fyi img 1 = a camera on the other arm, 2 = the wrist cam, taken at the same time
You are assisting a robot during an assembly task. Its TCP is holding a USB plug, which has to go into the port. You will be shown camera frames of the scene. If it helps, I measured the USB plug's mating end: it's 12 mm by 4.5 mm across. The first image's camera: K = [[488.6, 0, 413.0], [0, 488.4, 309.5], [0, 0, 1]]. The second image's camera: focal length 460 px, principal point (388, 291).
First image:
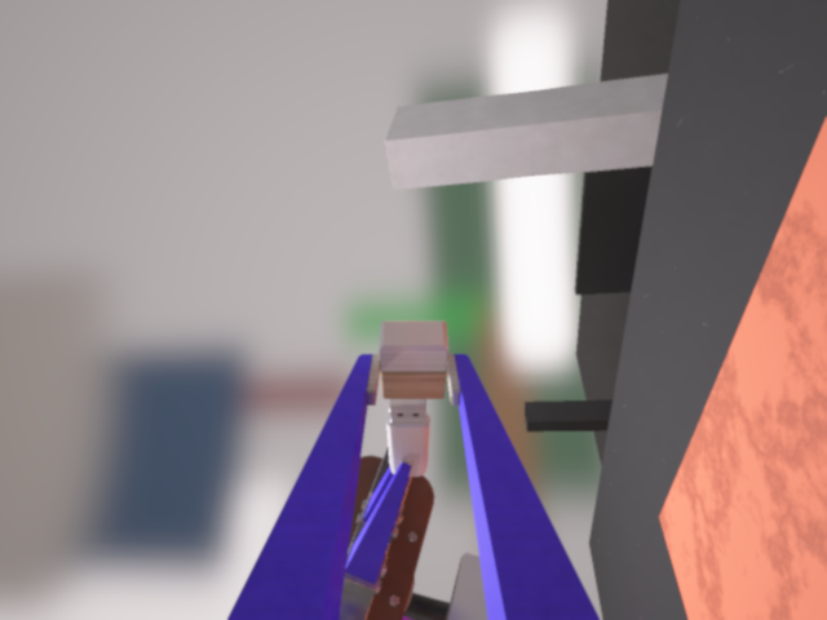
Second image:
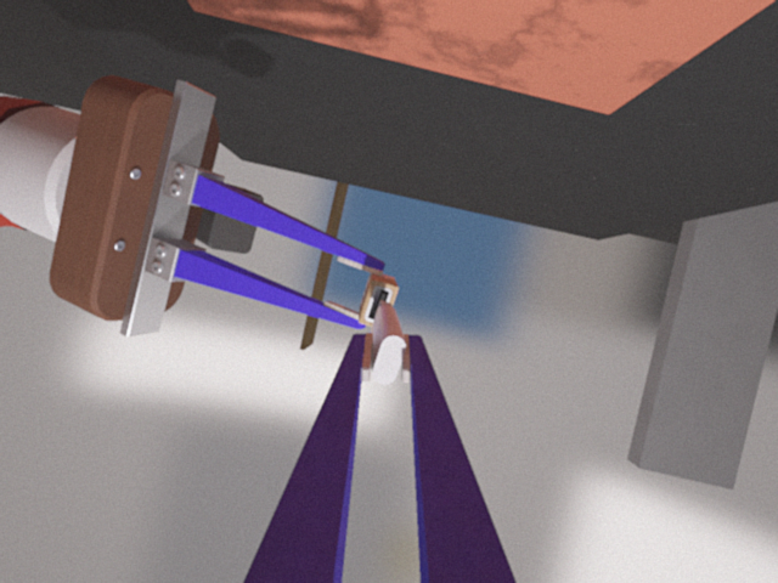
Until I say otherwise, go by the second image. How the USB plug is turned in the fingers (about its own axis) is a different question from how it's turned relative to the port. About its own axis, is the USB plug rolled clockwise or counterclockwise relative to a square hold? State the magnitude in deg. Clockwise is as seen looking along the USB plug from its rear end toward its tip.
Clockwise, 16°

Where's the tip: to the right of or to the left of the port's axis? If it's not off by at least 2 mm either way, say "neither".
neither

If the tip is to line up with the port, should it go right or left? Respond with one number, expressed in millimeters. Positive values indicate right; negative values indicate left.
-0.7

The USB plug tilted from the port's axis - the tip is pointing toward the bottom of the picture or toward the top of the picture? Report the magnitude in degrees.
0°

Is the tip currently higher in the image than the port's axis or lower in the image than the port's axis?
Lower

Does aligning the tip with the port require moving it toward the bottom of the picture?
No
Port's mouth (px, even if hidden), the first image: (413, 384)
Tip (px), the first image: (407, 399)
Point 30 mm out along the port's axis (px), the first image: (413, 433)
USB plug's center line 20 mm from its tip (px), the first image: (408, 430)
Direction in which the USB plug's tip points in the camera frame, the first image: [0.00, -0.69, -0.72]
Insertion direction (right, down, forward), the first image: [0.00, -0.69, -0.72]
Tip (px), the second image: (381, 316)
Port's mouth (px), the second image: (378, 305)
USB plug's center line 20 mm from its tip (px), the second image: (383, 331)
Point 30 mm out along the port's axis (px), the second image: (381, 324)
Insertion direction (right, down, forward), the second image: [-0.06, -0.19, 0.98]
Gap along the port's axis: 10.3 mm
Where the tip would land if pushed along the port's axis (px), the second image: (380, 310)
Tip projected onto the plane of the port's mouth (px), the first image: (407, 380)

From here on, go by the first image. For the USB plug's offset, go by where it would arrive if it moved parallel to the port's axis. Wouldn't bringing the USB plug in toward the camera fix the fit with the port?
Yes

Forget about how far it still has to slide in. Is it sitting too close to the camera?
No
